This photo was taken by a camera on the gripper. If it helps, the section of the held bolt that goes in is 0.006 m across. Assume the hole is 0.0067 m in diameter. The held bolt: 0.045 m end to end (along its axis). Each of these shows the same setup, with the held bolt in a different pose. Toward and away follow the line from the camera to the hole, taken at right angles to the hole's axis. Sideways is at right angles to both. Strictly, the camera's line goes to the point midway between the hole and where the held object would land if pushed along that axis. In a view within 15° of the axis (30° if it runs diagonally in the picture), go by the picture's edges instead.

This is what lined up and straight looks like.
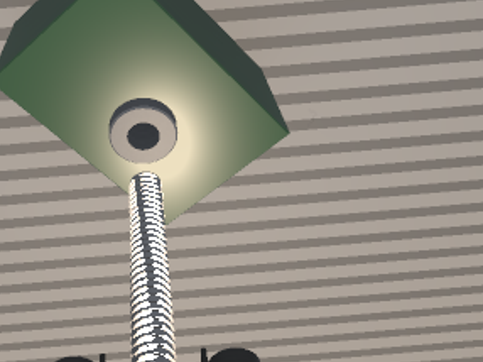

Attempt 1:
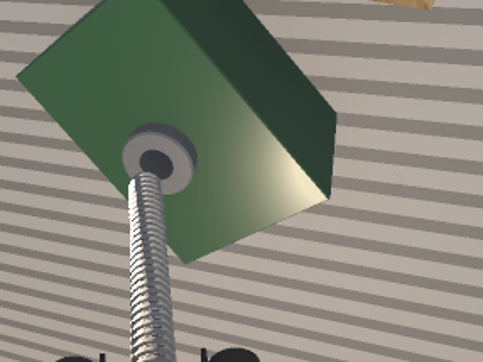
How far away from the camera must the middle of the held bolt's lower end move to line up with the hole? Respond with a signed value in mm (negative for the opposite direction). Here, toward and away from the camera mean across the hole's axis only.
-1
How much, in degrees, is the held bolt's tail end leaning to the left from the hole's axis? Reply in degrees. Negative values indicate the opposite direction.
-19
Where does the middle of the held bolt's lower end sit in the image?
(145, 183)

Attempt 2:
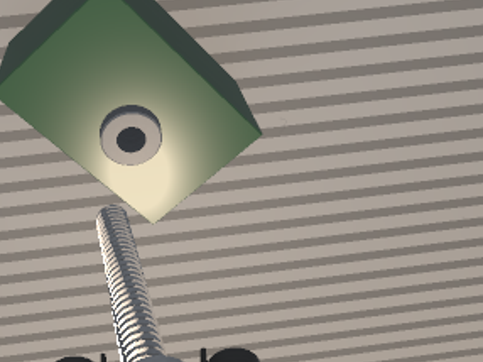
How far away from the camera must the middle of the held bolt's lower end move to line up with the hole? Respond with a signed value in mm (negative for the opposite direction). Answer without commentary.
0
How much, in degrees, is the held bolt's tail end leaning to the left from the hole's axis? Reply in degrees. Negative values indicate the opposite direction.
-6
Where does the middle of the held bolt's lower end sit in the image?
(111, 218)

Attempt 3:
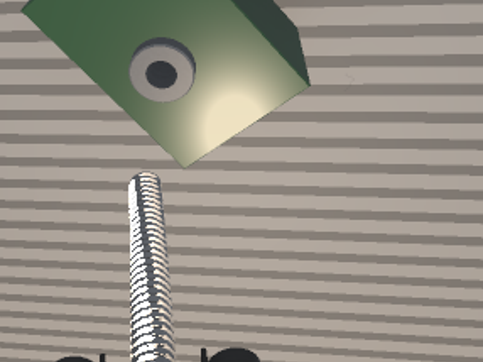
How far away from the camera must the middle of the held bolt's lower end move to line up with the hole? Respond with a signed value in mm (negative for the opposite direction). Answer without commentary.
-9
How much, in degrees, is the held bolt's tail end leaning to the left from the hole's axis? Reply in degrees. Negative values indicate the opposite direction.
-9
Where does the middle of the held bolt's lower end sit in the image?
(145, 183)

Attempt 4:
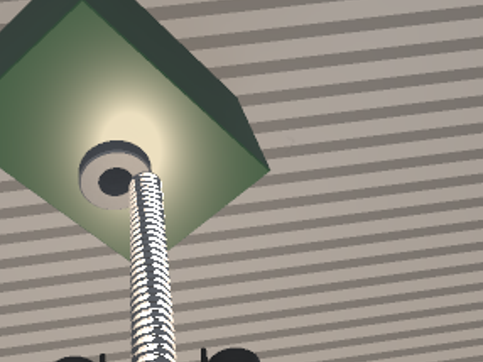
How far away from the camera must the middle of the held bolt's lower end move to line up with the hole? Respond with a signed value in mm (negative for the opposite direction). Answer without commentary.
3
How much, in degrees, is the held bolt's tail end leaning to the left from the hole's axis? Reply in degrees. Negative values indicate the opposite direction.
4
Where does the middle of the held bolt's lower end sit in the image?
(145, 183)

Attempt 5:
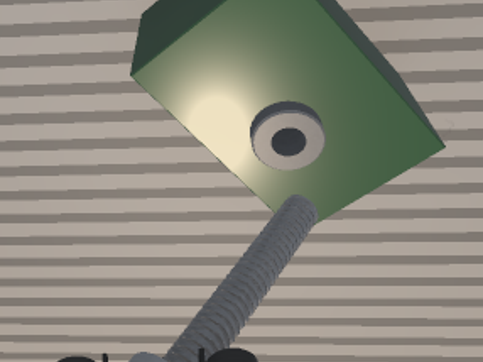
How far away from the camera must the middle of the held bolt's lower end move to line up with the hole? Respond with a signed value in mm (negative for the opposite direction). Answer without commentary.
-2
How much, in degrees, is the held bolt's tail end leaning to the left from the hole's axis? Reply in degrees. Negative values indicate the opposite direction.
32
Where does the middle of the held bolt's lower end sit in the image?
(302, 208)

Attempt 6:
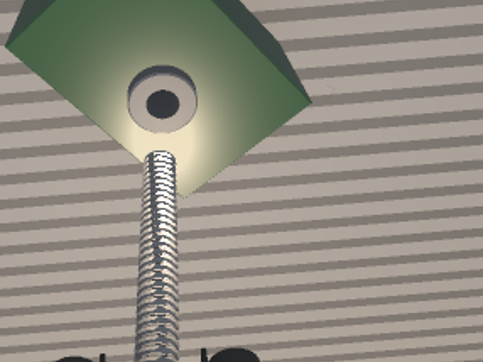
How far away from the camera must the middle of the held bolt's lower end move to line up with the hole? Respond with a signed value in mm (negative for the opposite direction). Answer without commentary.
-2
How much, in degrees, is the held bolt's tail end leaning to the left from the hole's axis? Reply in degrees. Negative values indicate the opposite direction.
4
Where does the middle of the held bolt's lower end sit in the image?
(159, 161)

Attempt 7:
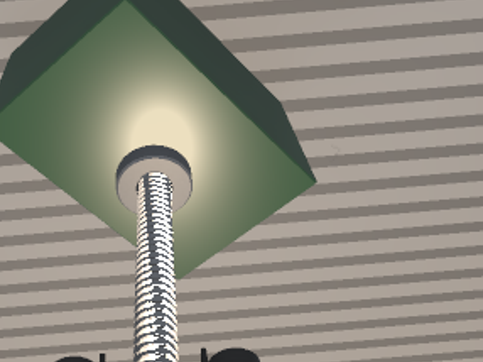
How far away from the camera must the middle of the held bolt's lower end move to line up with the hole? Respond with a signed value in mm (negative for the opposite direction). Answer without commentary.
1
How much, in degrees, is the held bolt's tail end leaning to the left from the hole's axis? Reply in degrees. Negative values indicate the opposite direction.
2
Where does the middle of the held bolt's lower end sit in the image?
(154, 183)
